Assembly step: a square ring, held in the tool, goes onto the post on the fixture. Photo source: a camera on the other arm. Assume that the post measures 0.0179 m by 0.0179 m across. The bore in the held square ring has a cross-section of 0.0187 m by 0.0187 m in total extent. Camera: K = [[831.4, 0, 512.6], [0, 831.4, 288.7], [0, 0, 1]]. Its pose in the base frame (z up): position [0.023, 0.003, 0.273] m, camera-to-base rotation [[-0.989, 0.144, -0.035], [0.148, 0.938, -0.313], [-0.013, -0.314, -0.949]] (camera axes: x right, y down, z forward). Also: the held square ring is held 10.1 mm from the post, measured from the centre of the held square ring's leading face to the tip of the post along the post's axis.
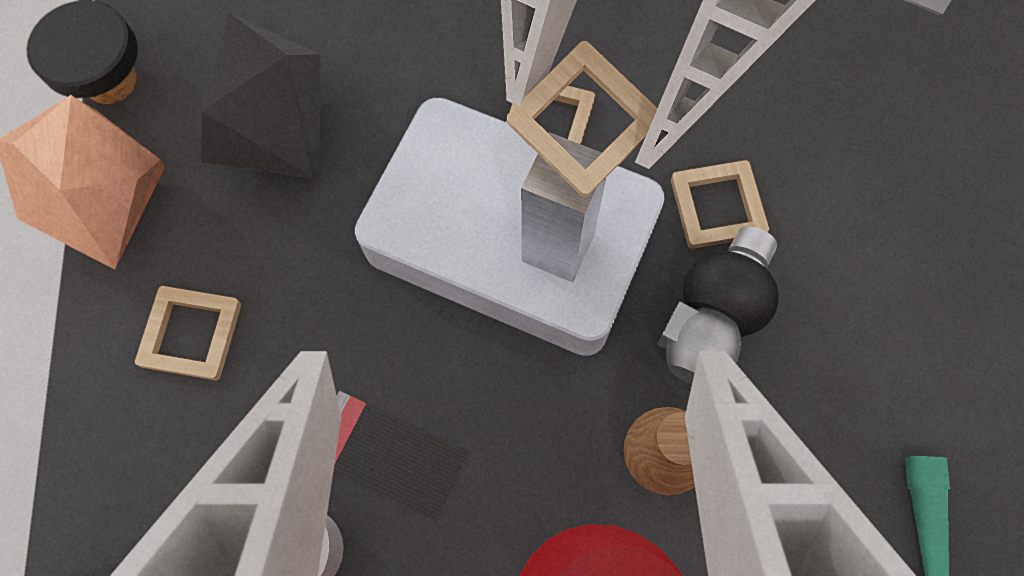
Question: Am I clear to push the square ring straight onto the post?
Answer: Not yet. Swing the square ring's tail end 13.7° away from the viewer, pivoting on its bottom. Roll it 21.1° anticlockwise, as seen from its tail end. Move the square ring 2.9 mm to the left and 9.5 mm toward the viewer. Then slide it straight on.

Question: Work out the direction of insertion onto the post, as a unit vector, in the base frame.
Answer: [0.00, 0.00, -1.00]

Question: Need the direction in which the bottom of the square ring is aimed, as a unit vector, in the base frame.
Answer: [-0.05, -0.23, -0.97]

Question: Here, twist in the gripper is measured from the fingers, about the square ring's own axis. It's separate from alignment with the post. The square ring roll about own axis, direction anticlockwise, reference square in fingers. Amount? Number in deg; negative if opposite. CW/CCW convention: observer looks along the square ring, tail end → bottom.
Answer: -16.8

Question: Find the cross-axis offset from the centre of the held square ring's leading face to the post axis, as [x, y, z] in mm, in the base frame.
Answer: [5.4, 8.3, 0.0]

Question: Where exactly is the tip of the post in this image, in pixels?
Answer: [566, 172]

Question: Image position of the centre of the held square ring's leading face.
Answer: [583, 121]

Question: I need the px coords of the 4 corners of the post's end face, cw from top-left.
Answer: [548, 131], [611, 156], [584, 213], [521, 188]

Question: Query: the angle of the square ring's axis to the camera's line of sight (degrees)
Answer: 16.3°

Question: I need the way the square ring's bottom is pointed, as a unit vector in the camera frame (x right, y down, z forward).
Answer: [0.02, 0.08, 1.00]

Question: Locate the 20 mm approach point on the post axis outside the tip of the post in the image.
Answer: [570, 134]

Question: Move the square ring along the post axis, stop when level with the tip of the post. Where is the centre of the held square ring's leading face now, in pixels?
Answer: [581, 140]
